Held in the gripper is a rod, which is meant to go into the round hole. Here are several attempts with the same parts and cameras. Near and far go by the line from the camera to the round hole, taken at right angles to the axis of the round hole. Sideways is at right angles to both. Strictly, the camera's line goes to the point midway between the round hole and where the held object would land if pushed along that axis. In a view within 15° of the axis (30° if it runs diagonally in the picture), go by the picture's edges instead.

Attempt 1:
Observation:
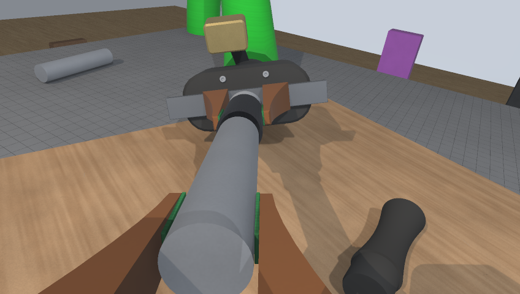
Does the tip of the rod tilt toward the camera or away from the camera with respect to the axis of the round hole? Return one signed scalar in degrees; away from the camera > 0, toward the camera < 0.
0
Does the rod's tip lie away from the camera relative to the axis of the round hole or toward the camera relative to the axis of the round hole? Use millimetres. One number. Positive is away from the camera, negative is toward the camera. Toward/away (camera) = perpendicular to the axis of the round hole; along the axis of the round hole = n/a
0.0
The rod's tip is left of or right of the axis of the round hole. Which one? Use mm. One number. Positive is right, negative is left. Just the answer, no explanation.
0.0
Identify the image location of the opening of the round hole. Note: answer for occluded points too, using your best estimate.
(239, 131)

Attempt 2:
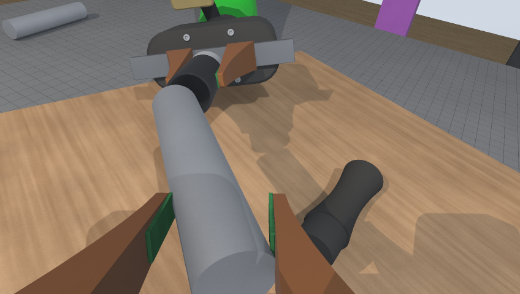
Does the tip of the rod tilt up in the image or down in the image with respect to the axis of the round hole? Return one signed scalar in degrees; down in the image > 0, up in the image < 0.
-7
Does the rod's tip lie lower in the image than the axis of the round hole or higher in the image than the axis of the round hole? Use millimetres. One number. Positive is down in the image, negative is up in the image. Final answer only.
-1.0
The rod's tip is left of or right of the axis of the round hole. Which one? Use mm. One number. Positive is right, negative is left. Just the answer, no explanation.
-2.2
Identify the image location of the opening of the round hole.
(188, 95)

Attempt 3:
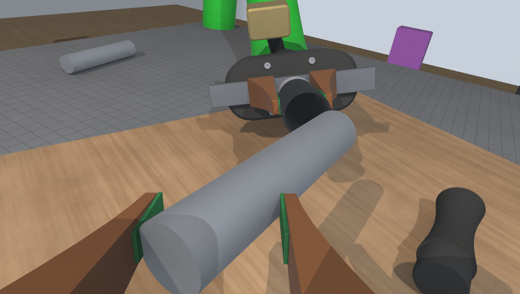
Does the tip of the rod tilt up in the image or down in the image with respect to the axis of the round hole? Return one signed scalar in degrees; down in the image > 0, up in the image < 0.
-5
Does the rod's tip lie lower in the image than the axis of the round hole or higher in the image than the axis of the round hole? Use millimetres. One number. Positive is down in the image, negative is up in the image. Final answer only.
+4.6
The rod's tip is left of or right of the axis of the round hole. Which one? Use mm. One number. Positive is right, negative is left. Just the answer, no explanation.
+10.7
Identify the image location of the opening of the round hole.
(307, 114)

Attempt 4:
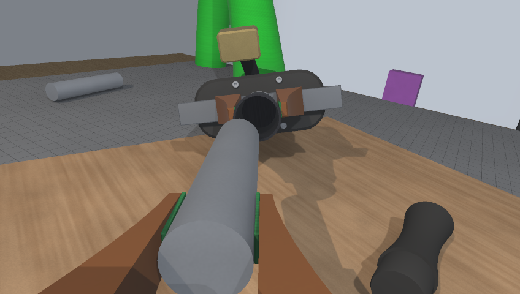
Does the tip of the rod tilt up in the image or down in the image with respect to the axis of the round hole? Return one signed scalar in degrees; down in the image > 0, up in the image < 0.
-7
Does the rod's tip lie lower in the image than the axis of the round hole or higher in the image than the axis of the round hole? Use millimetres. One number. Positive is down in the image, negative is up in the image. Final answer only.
+10.3
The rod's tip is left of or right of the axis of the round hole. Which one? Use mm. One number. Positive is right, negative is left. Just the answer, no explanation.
-9.4
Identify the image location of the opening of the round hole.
(257, 117)

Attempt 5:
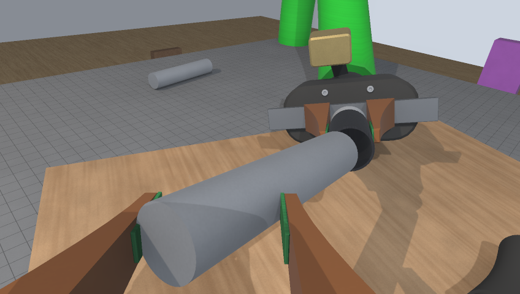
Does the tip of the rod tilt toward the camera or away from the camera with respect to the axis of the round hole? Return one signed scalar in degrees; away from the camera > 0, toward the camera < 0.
+4
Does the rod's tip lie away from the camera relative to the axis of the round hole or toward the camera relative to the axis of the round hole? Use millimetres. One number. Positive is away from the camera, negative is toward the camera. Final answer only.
-3.5
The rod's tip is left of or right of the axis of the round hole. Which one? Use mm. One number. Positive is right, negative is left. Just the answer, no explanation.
-6.6
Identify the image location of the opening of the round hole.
(349, 149)

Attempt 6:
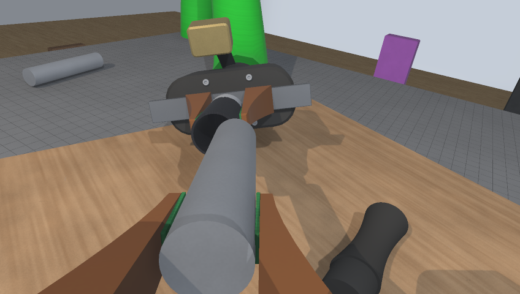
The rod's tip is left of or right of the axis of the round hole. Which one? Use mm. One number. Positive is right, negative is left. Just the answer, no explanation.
+10.8
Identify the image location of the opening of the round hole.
(214, 134)

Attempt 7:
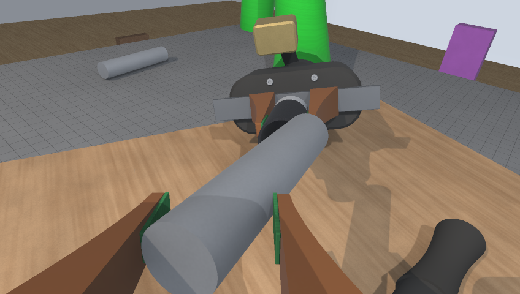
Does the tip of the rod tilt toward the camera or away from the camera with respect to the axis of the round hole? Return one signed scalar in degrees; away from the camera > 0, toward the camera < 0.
-4
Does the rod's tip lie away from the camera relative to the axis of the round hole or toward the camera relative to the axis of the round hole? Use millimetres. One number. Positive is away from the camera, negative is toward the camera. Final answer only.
-8.5
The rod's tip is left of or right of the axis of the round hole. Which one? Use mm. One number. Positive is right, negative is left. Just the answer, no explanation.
+11.6
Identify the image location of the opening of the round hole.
(281, 141)

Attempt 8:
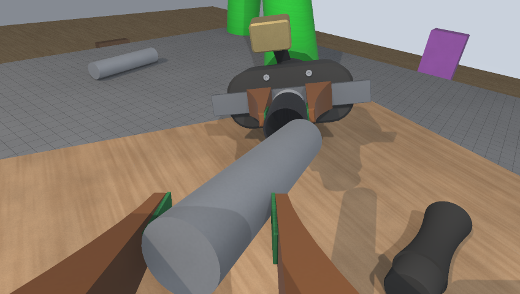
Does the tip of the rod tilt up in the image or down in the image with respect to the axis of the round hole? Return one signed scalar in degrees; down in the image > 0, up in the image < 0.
0
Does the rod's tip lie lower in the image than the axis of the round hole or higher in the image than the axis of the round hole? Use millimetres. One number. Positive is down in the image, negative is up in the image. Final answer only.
+0.4
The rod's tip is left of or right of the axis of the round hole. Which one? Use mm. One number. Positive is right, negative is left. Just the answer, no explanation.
+8.2
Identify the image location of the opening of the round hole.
(285, 128)
